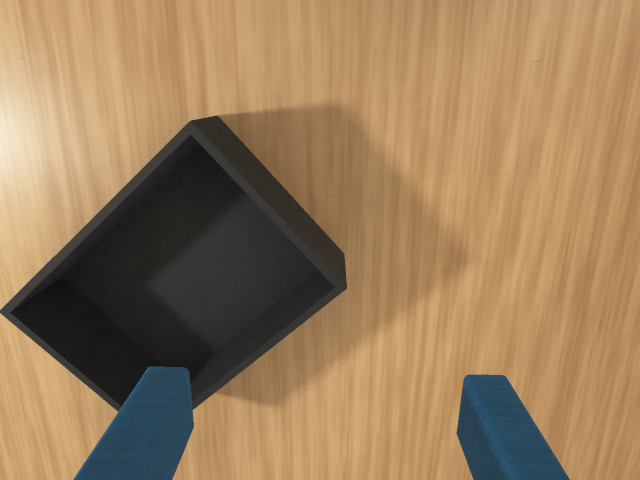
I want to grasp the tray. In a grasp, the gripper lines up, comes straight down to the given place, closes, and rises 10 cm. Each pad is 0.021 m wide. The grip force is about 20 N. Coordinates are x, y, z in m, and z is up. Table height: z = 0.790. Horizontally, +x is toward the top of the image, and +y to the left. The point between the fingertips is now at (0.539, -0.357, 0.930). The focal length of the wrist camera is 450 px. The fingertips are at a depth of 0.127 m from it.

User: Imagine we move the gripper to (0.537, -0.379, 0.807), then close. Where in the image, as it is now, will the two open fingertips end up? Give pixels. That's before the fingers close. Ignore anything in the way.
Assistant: (300, 256) and (438, 259)

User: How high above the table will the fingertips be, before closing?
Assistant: 0.017 m

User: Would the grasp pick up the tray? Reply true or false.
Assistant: true

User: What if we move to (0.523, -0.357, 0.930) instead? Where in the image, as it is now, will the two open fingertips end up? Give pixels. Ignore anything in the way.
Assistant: (197, 442) and (454, 449)

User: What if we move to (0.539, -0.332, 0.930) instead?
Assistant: (105, 396) and (370, 403)

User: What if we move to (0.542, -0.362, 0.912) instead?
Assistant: (225, 351) and (461, 357)

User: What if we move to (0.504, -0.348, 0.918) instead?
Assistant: (186, 461) and (413, 468)
